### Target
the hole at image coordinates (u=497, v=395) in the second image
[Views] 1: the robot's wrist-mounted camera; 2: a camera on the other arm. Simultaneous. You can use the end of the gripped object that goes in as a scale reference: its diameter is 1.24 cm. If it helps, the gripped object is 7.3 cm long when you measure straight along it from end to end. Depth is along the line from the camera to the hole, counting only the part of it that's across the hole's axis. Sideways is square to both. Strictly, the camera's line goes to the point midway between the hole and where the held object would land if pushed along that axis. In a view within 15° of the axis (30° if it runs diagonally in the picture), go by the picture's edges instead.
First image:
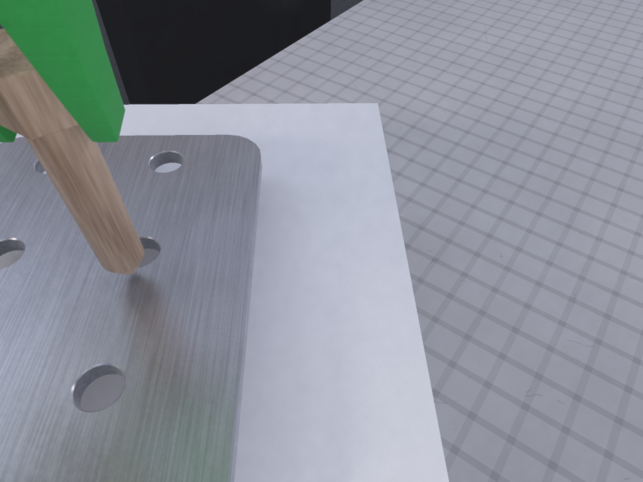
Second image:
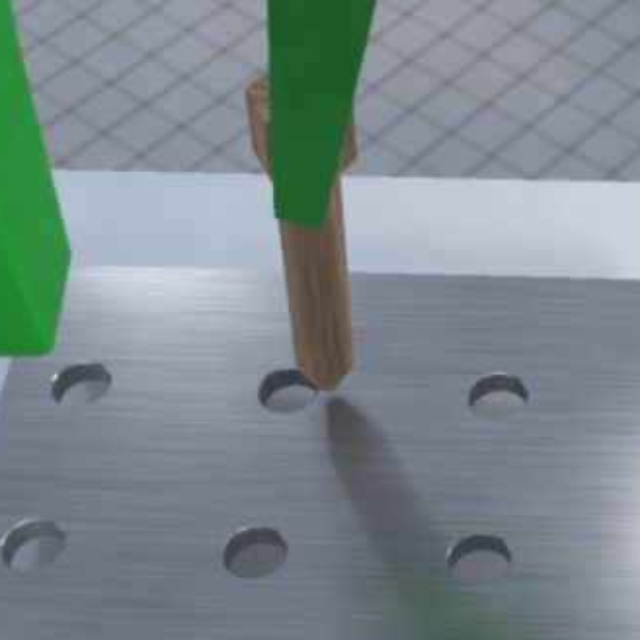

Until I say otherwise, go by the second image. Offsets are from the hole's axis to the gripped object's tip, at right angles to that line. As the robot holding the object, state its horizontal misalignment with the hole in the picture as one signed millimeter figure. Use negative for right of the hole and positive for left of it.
+35.5 mm

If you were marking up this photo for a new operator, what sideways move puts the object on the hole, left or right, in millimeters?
Right, 35.5 mm

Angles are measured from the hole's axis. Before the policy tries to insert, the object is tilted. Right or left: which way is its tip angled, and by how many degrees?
Left, 5.9 degrees

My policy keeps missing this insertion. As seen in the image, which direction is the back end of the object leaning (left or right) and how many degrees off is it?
Right, 5.9 degrees

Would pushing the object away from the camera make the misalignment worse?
Yes
